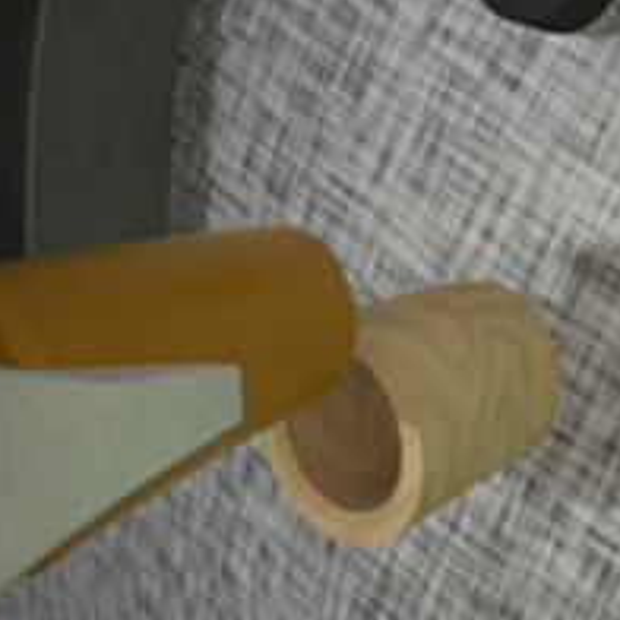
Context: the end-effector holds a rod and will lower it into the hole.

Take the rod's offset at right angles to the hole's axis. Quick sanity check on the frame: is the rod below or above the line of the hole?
Above
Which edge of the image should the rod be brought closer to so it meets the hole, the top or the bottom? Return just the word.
bottom
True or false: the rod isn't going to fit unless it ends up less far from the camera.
False
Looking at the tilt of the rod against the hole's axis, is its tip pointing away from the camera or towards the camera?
away
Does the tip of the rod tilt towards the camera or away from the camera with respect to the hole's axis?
away
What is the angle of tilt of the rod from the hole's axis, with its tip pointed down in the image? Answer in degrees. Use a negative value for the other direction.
-4
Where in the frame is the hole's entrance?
[332, 434]
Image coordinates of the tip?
[285, 314]
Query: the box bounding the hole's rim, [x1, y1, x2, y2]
[276, 349, 396, 516]
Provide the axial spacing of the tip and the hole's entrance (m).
0.0092 m
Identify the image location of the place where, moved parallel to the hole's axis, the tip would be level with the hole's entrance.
[319, 307]
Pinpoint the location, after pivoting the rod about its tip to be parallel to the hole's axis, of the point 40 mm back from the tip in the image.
[108, 358]
